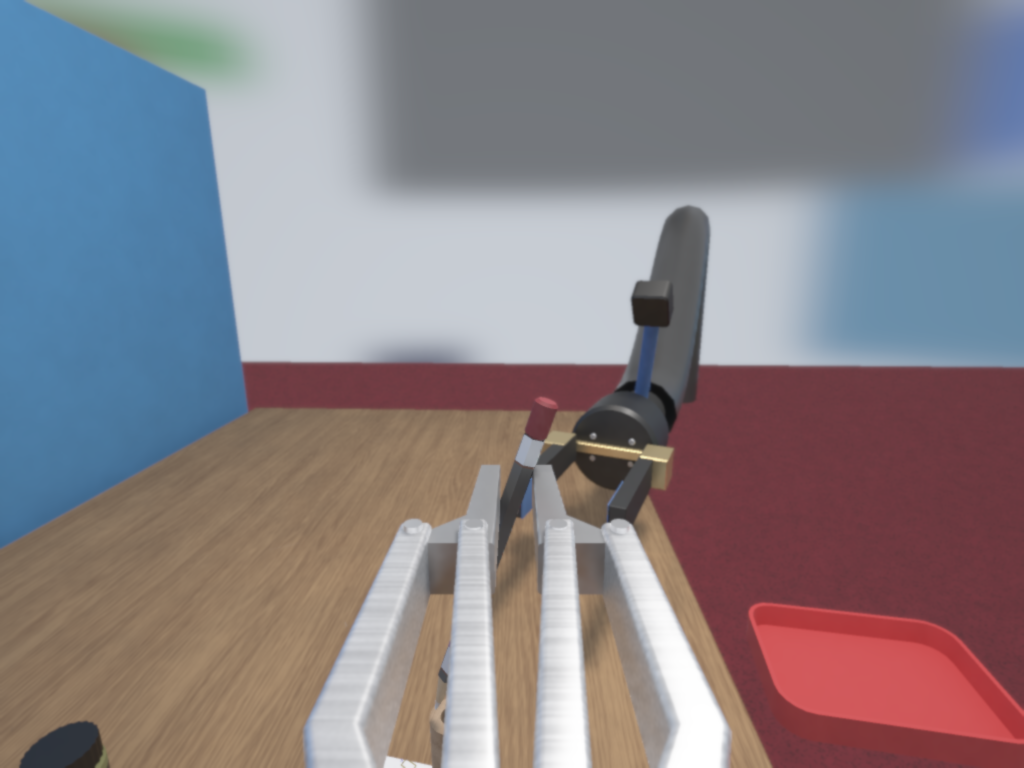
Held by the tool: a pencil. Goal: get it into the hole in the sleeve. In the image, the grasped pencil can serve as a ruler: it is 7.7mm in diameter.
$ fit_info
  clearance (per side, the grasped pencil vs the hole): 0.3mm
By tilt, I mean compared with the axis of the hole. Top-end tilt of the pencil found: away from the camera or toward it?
The top end is tilted 3° toward the camera.

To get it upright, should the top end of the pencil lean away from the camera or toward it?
away

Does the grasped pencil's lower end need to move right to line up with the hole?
yes

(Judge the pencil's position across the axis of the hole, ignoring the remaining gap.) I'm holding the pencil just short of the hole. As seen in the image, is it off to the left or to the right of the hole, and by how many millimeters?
To the left, 5.7 mm

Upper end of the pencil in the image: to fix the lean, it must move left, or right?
left

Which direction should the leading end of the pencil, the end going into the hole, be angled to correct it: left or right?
right
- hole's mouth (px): x=451, y=715
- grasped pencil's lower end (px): x=435, y=708
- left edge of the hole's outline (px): x=440, y=717
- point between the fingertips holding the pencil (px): x=516, y=484
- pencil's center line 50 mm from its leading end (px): x=476, y=597
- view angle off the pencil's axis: 44°
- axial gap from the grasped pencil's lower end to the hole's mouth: 4.2 mm
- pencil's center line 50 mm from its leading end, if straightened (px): x=430, y=590
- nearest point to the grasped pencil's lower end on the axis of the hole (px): x=451, y=706
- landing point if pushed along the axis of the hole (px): x=436, y=718
